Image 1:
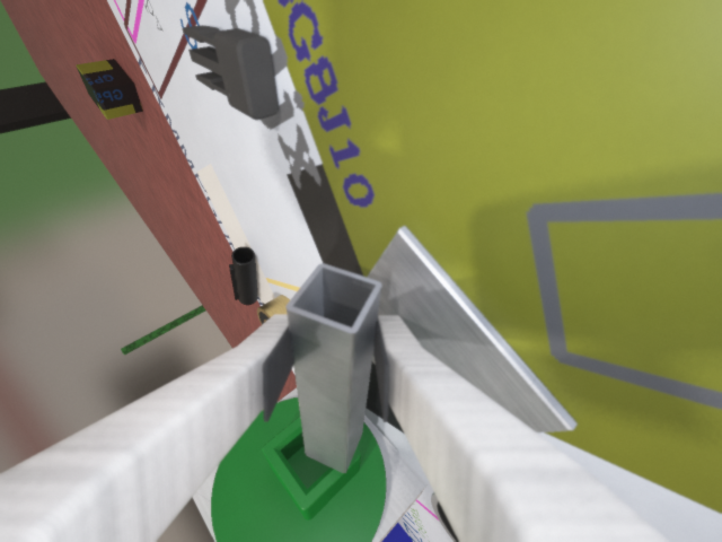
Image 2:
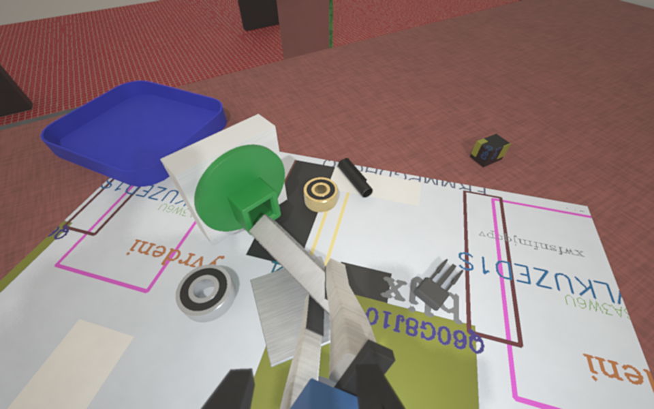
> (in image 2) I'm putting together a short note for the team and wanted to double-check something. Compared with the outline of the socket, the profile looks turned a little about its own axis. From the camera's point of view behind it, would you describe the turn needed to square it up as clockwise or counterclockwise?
Clockwise
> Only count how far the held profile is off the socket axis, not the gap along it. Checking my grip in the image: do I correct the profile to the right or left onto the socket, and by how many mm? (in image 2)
Right, 8 mm
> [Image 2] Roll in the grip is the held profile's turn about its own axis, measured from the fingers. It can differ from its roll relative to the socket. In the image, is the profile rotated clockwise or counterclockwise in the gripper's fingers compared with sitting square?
clockwise
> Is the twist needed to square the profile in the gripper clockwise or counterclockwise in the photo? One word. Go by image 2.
counterclockwise
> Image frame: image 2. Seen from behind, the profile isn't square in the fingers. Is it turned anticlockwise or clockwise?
clockwise
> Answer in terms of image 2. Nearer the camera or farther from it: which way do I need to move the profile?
Nearer the camera.
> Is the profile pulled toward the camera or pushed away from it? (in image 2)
pushed
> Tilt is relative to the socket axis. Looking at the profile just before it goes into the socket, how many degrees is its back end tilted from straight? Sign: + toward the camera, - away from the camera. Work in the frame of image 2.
-3°
